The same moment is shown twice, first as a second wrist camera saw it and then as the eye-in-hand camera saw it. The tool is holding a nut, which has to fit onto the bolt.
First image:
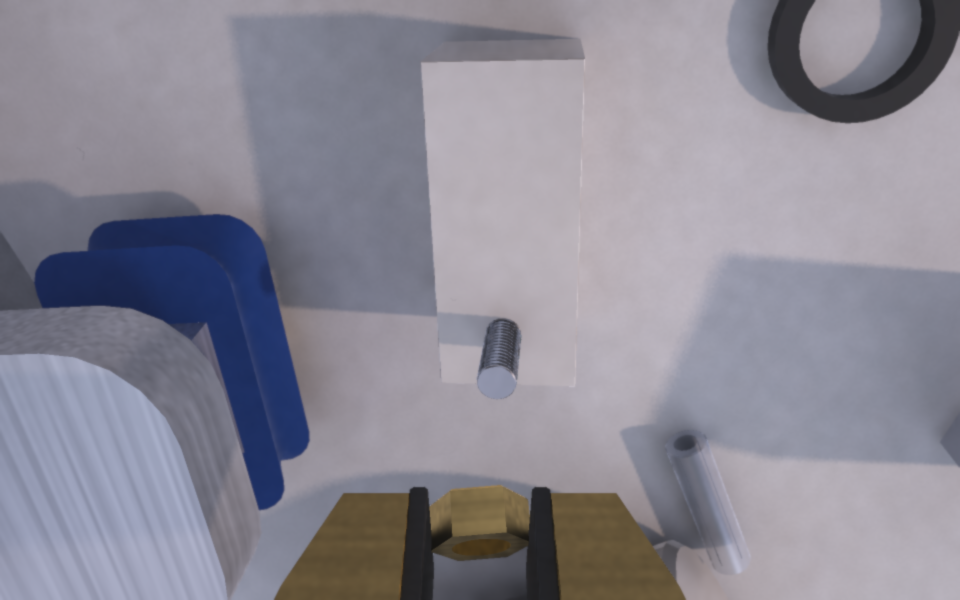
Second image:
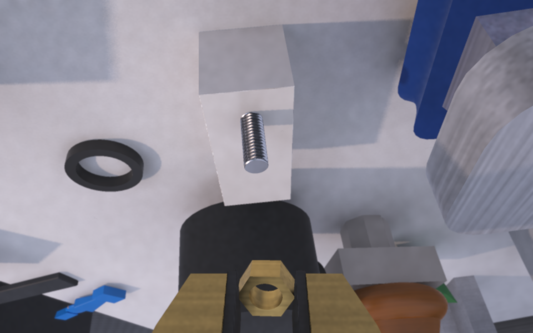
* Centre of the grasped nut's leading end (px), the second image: (267,278)
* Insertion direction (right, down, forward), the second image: [-0.10, -0.81, 0.58]
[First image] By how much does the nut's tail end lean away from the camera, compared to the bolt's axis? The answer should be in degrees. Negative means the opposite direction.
29
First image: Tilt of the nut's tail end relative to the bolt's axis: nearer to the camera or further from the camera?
Further
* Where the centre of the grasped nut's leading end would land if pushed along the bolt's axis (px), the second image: (256,170)
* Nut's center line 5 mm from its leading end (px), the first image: (481,546)
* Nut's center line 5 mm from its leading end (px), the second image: (265,296)
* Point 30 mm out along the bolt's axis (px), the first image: (474,532)
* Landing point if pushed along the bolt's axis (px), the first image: (496,374)
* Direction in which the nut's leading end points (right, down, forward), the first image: [-0.07, -0.83, 0.56]
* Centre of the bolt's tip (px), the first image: (496,383)
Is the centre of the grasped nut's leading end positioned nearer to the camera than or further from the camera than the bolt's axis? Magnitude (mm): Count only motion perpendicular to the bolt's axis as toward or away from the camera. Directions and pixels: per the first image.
1.5 mm nearer
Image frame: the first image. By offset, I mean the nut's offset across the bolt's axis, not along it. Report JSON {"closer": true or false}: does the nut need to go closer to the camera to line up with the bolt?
{"closer": false}
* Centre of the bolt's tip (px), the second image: (256,166)
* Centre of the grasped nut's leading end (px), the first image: (478,500)
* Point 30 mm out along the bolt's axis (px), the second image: (269,292)
